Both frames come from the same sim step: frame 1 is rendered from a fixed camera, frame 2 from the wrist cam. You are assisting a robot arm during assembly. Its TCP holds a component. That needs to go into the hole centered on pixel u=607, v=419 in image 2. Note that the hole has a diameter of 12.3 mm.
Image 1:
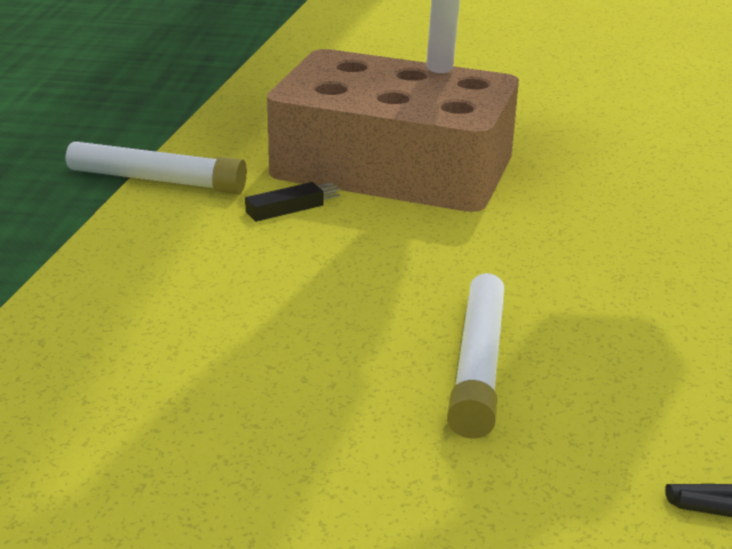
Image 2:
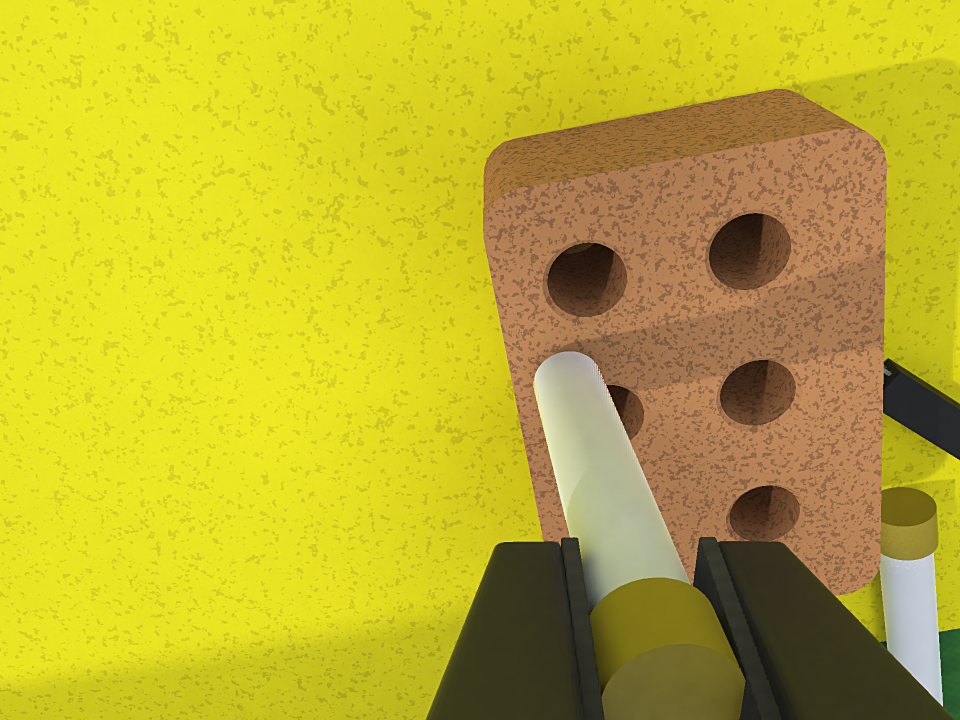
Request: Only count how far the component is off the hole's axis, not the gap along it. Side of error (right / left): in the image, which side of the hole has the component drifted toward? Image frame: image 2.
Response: Left

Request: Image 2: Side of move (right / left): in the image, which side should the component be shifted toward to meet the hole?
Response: Right

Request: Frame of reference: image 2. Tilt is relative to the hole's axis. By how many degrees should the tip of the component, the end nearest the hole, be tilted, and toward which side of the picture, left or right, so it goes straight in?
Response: 4° to the right

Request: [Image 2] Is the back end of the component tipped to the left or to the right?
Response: right

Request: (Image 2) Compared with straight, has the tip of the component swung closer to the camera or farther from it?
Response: farther

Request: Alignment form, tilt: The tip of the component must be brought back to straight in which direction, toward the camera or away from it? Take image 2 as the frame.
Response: The tip must be brought back 3° toward the camera.

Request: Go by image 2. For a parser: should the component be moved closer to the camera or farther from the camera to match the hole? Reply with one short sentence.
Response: It should be moved farther from the camera.

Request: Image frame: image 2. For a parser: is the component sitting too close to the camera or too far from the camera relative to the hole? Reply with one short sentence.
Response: It is too close to the camera.

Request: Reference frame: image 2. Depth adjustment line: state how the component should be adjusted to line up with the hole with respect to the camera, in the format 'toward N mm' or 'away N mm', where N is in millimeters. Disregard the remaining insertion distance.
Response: away 10 mm
